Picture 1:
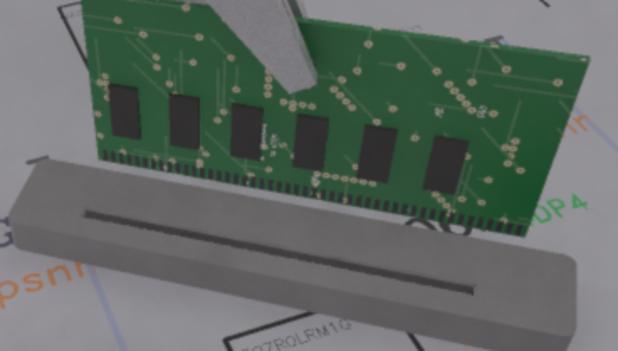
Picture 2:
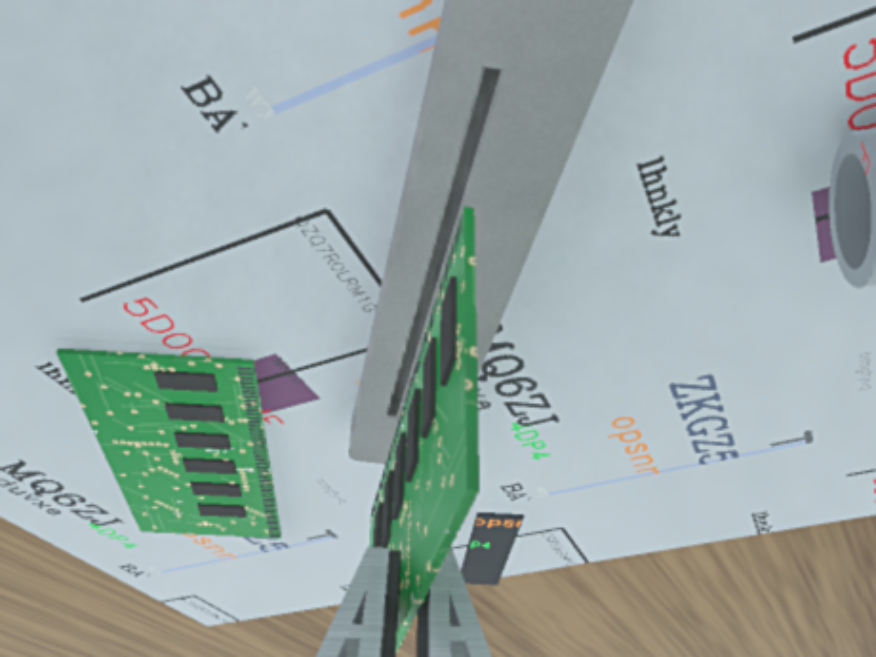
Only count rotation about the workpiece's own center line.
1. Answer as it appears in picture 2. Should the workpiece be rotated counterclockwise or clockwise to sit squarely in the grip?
Counterclockwise
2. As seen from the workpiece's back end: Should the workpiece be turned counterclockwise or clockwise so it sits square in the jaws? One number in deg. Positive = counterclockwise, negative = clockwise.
10
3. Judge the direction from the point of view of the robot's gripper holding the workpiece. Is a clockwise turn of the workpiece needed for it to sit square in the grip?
No
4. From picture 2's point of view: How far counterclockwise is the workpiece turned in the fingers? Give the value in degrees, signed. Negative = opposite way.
-10
